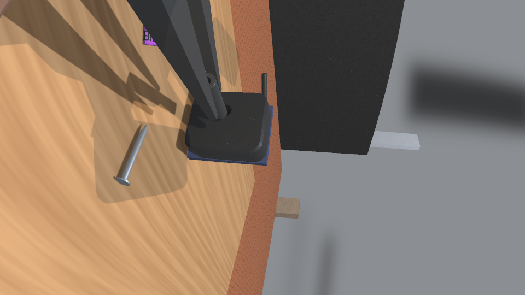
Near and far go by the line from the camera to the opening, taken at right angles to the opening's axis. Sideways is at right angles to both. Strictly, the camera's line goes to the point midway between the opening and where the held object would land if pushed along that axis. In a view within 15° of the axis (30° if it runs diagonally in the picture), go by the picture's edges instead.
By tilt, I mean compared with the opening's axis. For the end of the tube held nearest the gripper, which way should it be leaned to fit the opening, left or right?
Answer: left
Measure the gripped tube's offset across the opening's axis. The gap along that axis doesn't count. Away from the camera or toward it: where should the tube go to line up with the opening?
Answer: Away from it
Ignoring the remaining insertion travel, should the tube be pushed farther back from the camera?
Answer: Yes.
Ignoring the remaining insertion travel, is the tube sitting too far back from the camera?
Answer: No.
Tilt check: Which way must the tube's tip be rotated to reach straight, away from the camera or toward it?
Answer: The tip must be rotated 15.6° toward the camera.
